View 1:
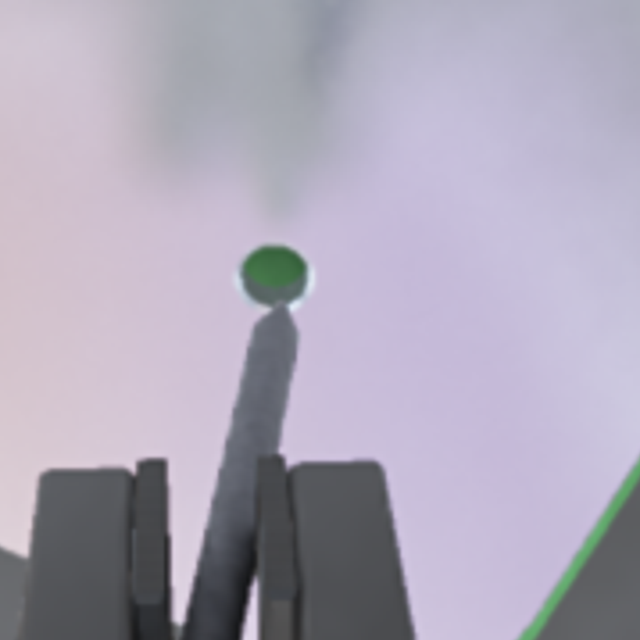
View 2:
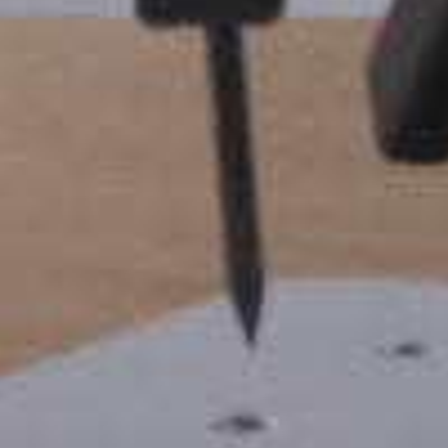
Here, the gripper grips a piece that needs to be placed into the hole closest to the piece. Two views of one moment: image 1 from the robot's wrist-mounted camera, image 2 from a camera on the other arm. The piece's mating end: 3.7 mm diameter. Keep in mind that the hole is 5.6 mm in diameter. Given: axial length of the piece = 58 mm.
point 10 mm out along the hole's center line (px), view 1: [273, 330]
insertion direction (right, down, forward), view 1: [0.03, -0.40, 0.91]
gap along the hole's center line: 7.8 mm
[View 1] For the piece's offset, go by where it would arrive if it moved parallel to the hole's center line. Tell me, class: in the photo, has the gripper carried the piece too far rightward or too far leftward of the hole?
It has carried it too far rightward.
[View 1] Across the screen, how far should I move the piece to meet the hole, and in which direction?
0.7 mm to the left
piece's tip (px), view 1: [282, 303]
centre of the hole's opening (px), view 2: [241, 423]
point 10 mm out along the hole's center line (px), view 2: [237, 324]
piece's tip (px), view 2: [251, 348]
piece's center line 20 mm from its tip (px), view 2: [233, 146]
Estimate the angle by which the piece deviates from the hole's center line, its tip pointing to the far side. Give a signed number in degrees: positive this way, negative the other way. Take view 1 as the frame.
-3
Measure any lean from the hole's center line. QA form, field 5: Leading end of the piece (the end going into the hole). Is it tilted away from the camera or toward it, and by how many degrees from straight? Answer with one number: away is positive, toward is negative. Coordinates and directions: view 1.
-3°
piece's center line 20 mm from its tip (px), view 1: [254, 435]
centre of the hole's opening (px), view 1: [274, 278]
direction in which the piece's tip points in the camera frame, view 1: [0.12, -0.45, 0.89]
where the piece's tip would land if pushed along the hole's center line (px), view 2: [255, 425]
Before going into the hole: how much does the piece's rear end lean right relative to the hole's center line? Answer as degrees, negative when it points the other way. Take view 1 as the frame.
-5
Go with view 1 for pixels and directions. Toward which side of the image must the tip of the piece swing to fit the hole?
Left
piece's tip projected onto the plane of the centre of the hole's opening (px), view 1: [283, 262]
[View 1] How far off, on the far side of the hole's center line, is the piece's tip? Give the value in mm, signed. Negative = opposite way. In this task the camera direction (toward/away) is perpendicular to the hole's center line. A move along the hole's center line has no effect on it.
-1.4
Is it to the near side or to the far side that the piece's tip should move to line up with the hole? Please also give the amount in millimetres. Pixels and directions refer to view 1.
1.4 mm to the far side
